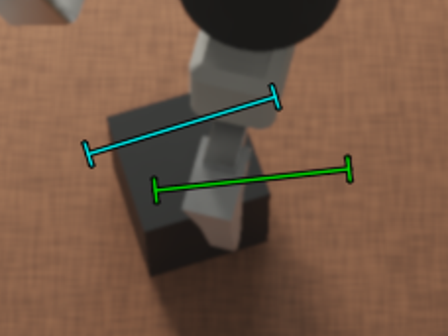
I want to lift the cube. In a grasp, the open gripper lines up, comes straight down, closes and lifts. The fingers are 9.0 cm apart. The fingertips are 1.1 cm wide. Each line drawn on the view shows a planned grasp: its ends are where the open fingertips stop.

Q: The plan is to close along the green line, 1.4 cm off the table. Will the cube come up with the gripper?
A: No.
